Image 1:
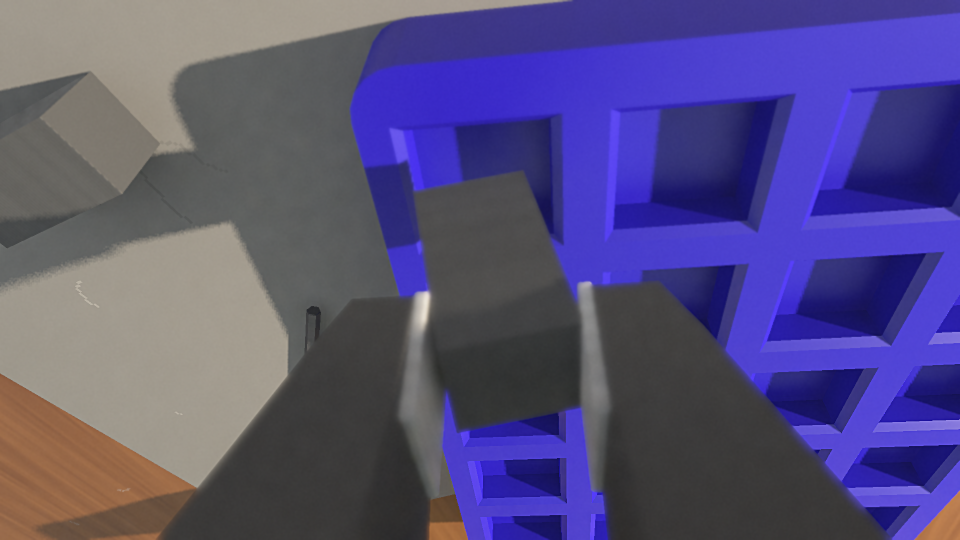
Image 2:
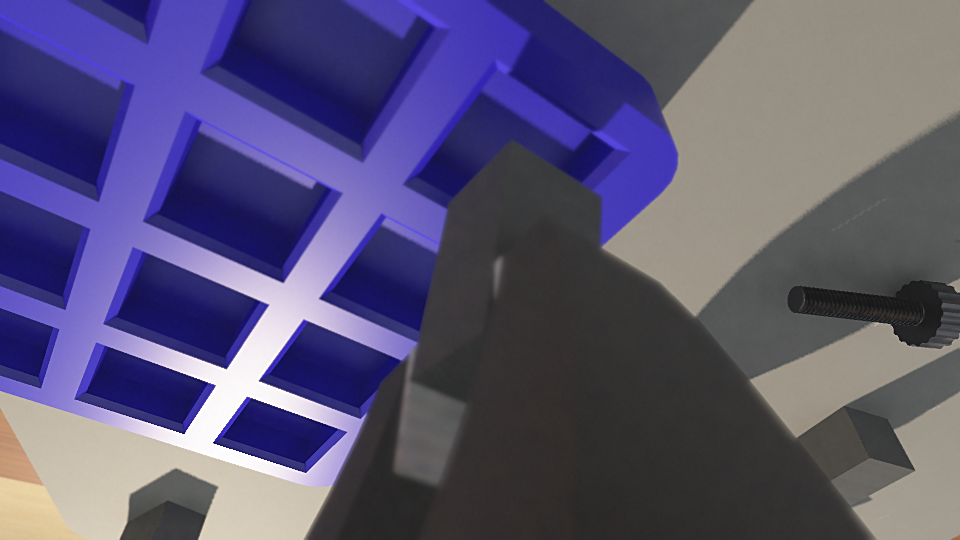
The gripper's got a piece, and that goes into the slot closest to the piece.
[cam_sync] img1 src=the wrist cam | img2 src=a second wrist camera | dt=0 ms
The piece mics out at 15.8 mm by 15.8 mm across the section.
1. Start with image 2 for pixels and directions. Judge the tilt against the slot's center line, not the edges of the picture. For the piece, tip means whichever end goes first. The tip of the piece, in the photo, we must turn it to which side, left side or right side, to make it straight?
left
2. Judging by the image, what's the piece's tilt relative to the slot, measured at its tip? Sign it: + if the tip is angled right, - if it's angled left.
7°
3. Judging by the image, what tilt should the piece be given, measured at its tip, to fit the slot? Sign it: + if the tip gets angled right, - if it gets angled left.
-7°
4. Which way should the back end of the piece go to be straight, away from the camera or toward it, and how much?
Toward the camera, 8 degrees.
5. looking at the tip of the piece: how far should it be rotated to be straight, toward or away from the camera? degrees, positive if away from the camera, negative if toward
+8°
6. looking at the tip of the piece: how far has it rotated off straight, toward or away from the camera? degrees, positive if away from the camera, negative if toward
-8°
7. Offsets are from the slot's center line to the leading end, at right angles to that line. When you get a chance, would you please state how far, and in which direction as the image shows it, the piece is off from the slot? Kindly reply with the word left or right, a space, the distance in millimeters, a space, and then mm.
right 1.2 mm
